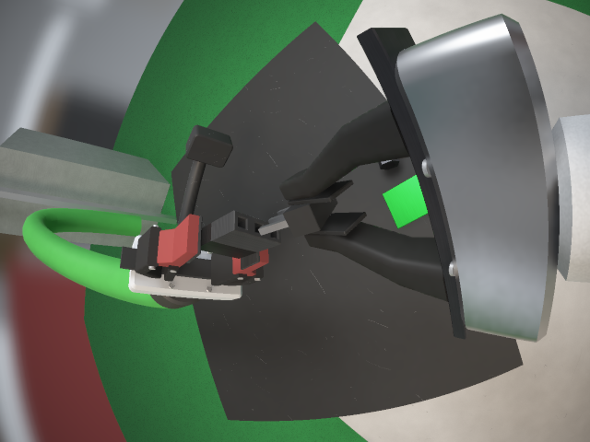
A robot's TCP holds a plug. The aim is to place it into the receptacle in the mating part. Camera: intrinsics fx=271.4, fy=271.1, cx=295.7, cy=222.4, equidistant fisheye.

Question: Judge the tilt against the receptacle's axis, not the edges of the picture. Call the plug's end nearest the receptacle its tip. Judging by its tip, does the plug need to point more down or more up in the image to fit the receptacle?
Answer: down
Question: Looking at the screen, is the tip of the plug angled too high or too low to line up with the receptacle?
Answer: Too high
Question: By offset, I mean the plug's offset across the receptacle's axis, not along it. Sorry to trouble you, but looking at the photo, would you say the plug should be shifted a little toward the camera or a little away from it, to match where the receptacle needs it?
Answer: toward
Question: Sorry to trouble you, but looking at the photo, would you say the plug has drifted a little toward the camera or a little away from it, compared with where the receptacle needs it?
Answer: away
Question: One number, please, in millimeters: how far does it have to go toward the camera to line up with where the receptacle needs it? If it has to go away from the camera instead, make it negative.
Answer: +6.7 mm
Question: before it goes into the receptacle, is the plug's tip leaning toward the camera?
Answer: yes
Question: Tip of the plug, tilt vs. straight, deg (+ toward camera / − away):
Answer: 6.4°
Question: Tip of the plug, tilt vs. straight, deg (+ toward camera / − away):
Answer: 6.4°
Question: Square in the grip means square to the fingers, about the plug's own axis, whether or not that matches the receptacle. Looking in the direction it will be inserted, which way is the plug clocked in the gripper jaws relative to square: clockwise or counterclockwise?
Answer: Clockwise
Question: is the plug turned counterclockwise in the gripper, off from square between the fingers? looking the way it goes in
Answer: no
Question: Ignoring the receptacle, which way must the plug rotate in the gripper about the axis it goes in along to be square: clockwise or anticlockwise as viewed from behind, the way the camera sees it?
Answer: anticlockwise
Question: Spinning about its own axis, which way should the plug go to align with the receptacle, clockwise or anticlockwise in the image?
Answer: It should go clockwise.
